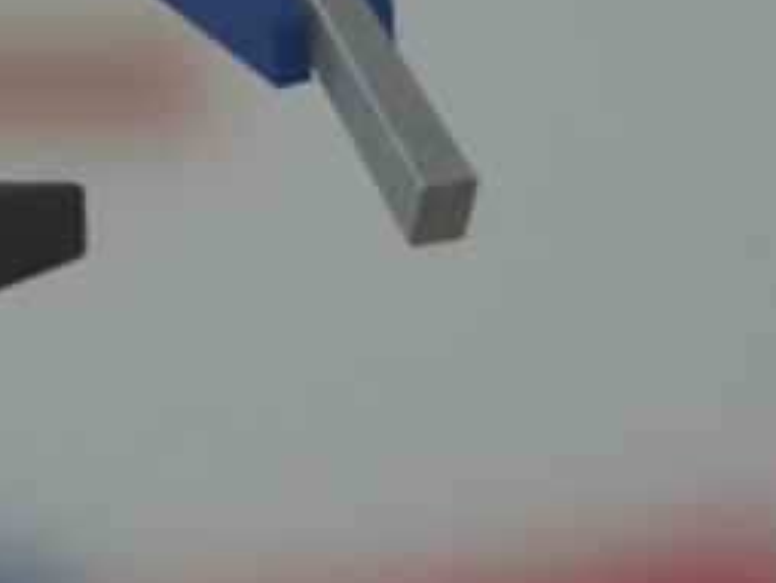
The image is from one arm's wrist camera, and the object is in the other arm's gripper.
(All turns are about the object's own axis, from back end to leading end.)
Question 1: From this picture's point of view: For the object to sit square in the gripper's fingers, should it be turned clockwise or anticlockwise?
Anticlockwise
